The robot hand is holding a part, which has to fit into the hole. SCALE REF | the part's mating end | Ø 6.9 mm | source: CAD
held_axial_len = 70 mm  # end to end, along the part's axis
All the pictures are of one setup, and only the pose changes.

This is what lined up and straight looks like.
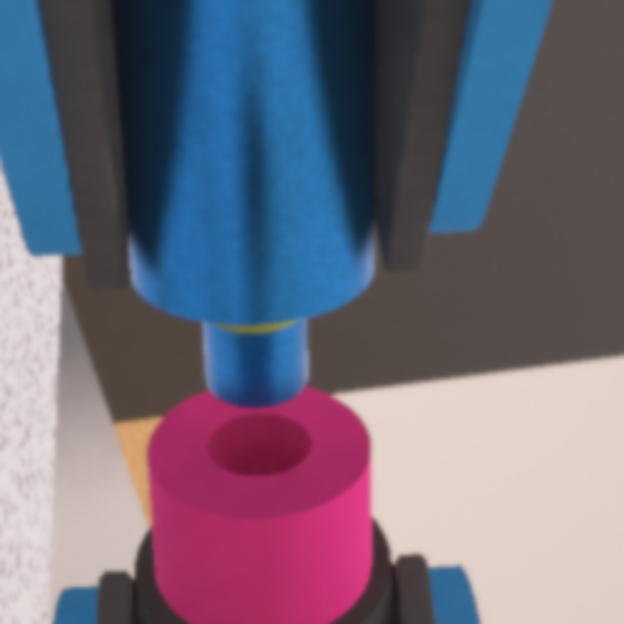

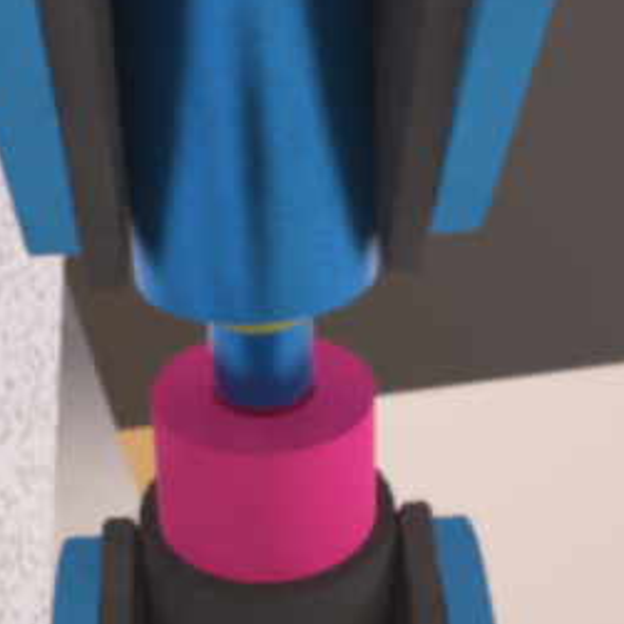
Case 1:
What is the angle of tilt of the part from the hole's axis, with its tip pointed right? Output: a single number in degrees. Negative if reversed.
1

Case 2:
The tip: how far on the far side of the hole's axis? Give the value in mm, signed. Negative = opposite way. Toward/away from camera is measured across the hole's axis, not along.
-1.3
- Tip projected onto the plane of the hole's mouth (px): (264, 398)
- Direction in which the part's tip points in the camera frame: [0.05, 0.94, 0.33]
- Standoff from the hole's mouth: 1.4 mm

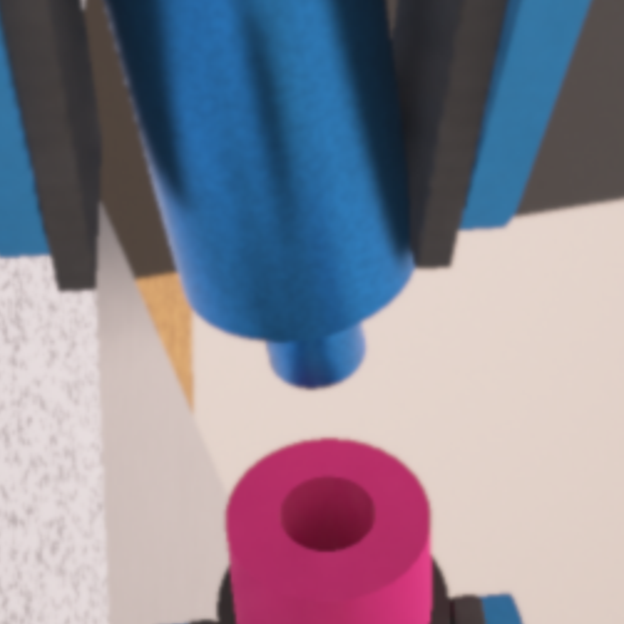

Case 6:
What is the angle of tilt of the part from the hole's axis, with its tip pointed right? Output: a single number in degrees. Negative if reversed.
6

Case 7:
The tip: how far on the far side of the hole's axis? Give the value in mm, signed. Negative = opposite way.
1.2
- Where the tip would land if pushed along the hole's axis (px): (326, 500)
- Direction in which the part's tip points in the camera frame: [0.16, 0.84, 0.51]
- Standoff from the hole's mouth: 14.1 mm

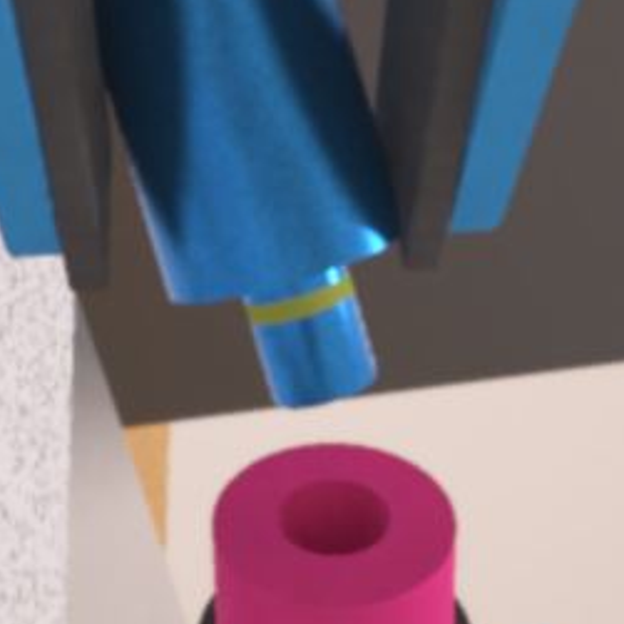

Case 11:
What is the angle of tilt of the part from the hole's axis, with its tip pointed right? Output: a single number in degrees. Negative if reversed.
16

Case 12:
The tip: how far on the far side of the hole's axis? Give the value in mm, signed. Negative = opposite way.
3.4
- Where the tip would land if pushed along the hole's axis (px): (327, 482)
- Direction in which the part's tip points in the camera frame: [0.28, 0.96, 0.04]
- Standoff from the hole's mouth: 7.2 mm

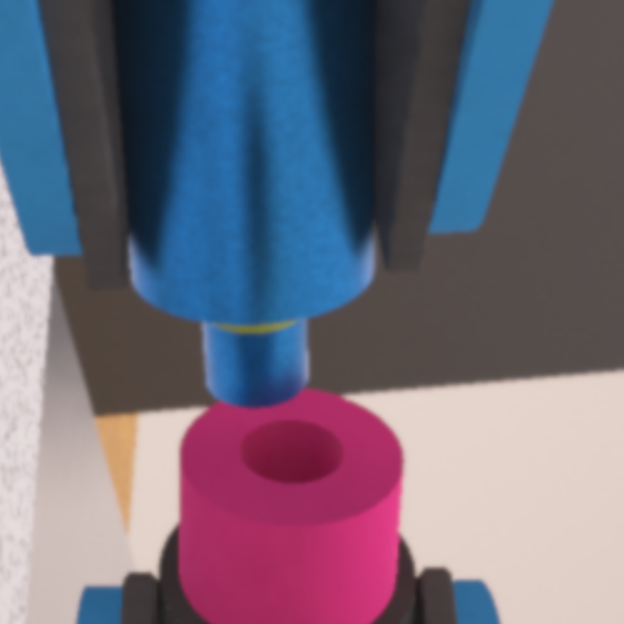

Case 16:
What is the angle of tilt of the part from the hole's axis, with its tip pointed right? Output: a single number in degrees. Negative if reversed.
3

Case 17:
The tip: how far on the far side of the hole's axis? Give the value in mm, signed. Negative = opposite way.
0.2
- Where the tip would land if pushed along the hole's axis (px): (255, 447)
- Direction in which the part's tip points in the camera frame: [0.02, 0.95, 0.32]
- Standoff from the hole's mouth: 5.3 mm

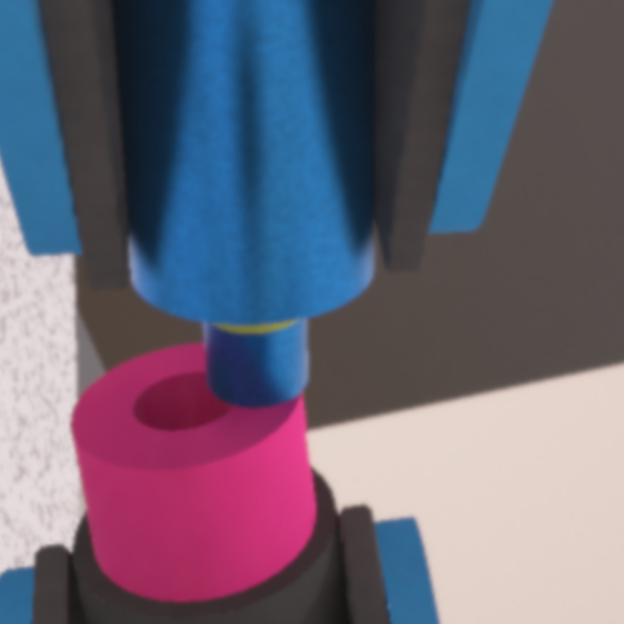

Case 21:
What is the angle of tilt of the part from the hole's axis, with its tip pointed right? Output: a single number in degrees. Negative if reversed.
-5

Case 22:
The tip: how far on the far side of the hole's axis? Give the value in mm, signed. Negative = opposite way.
0.1
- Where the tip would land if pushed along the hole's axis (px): (257, 386)
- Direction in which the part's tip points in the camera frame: [0.02, 0.95, 0.32]
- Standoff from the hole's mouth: 0.5 mm

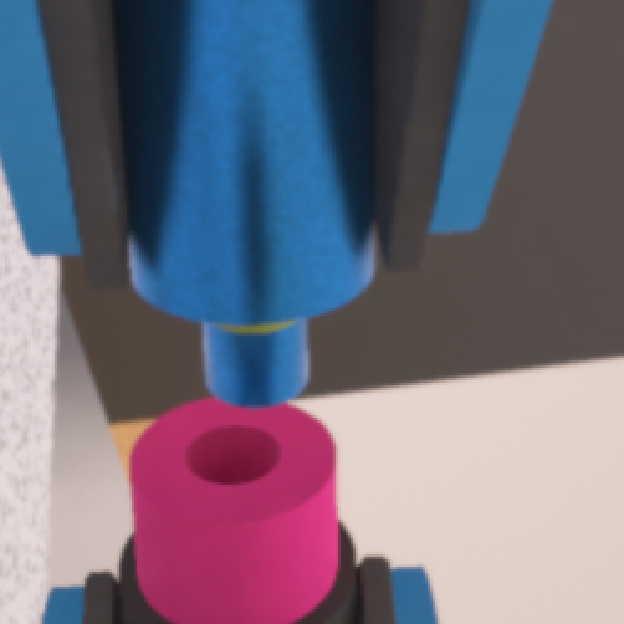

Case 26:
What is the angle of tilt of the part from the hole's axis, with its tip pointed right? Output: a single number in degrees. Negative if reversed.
0

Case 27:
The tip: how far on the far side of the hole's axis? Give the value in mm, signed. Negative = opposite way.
-4.9
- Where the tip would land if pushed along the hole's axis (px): (261, 495)
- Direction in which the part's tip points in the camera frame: [0.02, 0.95, 0.32]
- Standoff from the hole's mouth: 9.3 mm

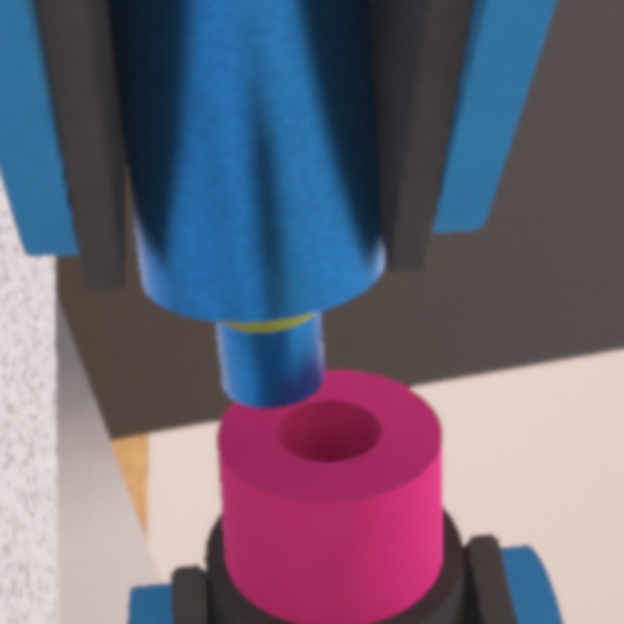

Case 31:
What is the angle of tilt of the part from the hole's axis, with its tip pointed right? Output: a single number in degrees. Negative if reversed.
2

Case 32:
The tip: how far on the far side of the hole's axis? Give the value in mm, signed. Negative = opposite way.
-0.3
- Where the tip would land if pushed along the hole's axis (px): (277, 435)
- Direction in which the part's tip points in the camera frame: [0.08, 0.95, 0.30]
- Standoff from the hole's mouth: 4.2 mm
